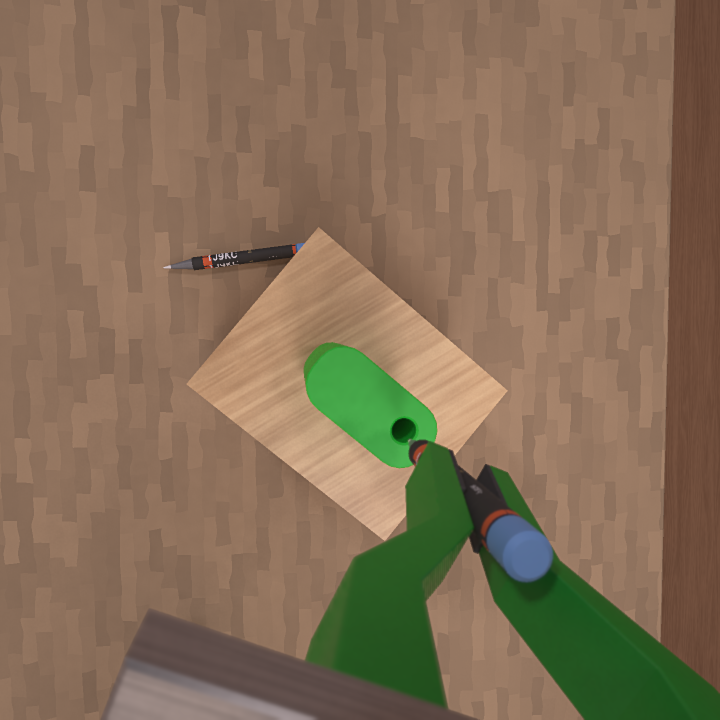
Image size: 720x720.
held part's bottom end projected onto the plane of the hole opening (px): (402, 434)
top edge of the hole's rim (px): (404, 418)
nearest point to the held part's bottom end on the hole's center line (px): (411, 437)
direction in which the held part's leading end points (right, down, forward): [-0.11, -0.05, 0.99]

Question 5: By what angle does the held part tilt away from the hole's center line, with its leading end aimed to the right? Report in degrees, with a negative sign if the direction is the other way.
0.0
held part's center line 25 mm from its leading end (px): (428, 459)

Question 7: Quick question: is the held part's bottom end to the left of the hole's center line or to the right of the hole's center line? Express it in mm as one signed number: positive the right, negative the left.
-0.5

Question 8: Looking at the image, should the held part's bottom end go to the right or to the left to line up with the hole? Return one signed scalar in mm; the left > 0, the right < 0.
-0.5

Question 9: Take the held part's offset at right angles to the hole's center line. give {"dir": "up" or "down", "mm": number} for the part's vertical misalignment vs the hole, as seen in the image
{"dir": "down", "mm": 1.2}
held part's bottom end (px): (409, 440)
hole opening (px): (404, 430)
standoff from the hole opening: 11.0 mm
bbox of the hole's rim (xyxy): [391, 418, 416, 443]
